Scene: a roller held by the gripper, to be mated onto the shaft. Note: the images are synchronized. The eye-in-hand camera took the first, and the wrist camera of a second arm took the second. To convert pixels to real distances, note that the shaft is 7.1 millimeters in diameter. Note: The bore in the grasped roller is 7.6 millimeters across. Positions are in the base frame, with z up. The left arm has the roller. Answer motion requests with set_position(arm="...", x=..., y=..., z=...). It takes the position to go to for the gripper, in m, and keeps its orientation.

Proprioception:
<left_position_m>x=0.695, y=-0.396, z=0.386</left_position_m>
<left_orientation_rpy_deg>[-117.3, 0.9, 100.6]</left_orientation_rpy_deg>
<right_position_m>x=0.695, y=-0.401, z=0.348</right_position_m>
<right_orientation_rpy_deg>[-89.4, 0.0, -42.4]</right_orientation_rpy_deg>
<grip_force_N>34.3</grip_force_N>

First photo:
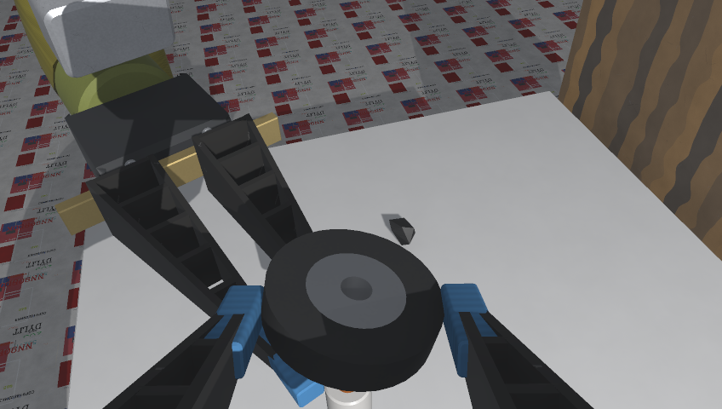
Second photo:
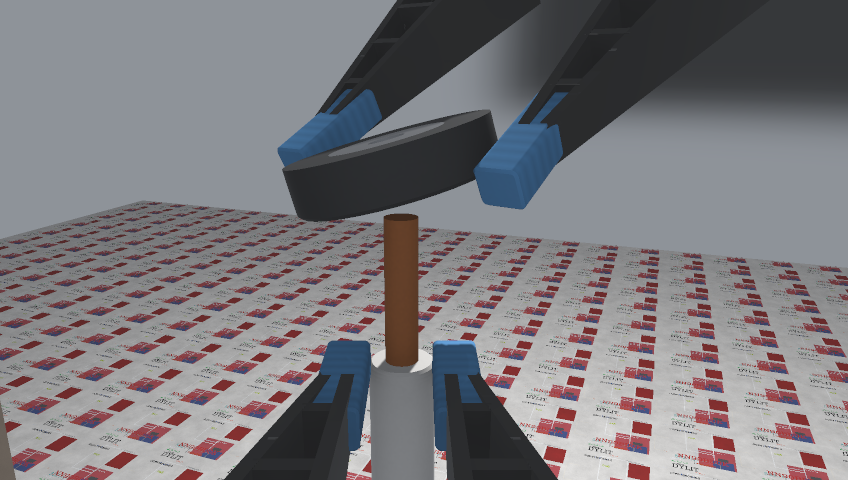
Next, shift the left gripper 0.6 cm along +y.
set_position(arm="left", x=0.695, y=-0.390, z=0.386)
